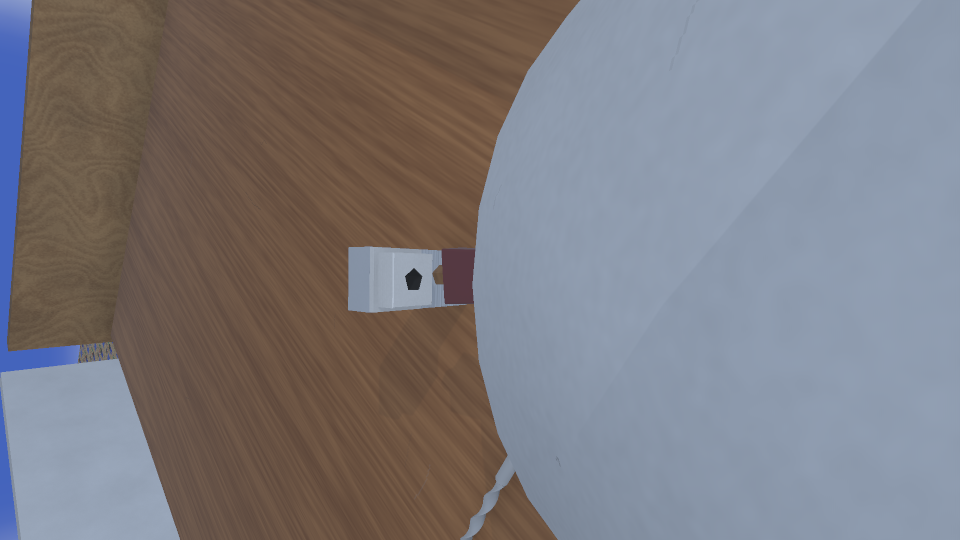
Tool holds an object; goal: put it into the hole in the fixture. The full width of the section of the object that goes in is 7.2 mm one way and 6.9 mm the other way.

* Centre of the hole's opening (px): [413, 280]
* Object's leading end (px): [439, 275]
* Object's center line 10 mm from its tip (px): [458, 275]
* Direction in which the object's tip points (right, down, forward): [-0.71, 0.00, 0.70]
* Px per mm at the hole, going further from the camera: 2.0
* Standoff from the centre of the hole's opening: 15.0 mm
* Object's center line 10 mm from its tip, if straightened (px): [460, 275]
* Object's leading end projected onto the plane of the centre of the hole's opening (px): [411, 274]
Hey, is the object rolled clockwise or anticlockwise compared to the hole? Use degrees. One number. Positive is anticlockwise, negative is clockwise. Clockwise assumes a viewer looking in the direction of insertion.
5
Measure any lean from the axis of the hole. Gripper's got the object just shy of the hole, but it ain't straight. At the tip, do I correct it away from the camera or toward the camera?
Toward
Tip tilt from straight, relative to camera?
5° away from the camera.
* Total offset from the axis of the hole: 2.4 mm
